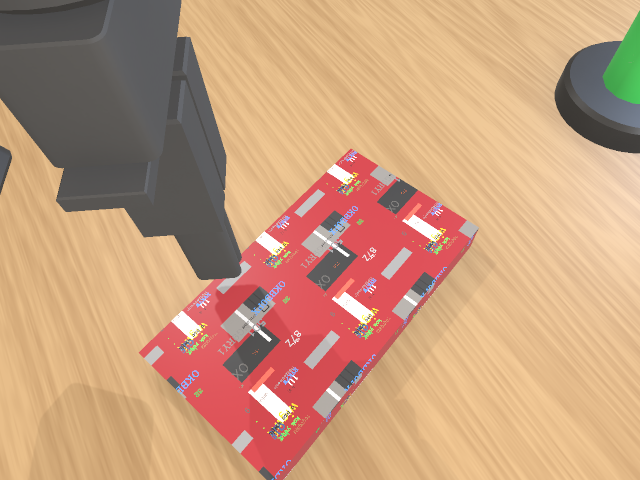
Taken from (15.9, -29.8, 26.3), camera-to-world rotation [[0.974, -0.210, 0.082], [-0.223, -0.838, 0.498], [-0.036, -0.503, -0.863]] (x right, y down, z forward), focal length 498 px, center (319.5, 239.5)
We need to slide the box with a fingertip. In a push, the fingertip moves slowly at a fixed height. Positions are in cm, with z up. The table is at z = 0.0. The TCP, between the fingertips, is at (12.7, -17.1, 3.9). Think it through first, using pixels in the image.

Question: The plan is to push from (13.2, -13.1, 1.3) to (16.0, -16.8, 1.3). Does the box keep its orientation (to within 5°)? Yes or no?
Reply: Center of mass: (319, 295)
Path: (229, 225) to (287, 270)
The line of the push goes through the center of mass.
That leaves almost no lever to turn it.
Answer: Yes
